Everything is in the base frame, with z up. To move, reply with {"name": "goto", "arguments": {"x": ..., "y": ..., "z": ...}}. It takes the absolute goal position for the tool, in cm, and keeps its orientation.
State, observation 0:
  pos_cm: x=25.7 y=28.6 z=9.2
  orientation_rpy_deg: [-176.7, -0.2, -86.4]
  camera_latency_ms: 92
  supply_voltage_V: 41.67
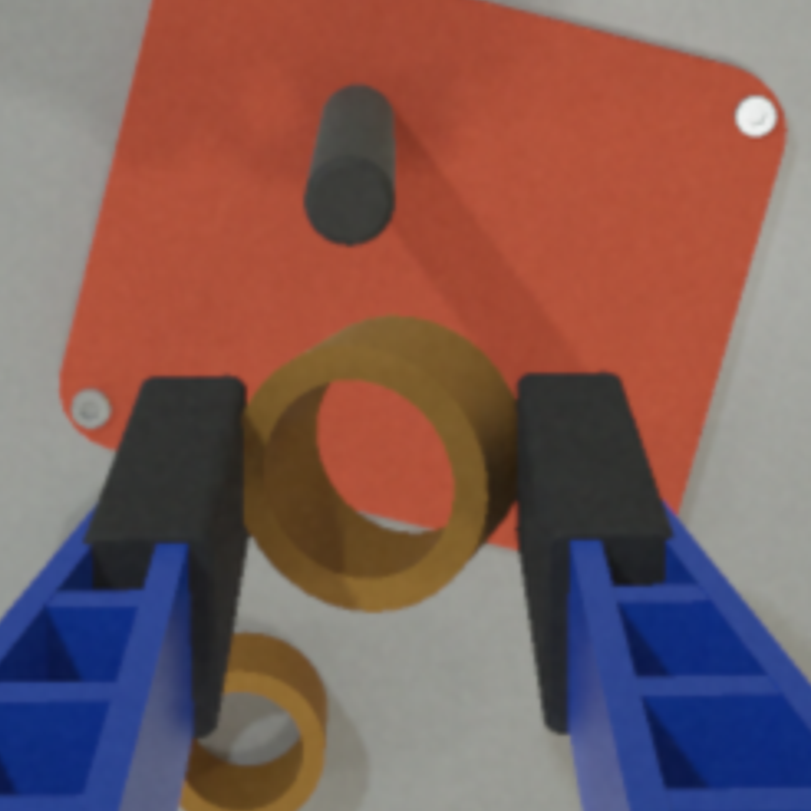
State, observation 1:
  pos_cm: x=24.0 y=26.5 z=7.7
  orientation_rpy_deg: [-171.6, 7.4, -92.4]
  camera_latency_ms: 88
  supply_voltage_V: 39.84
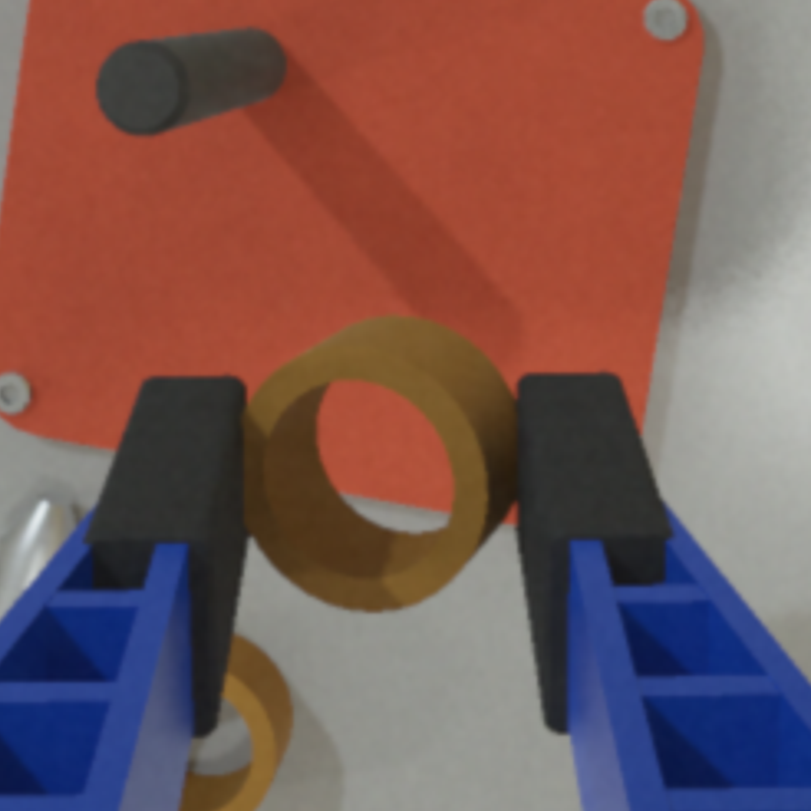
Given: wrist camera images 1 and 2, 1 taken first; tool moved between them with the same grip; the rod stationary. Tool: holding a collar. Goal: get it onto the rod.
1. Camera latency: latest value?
88 ms
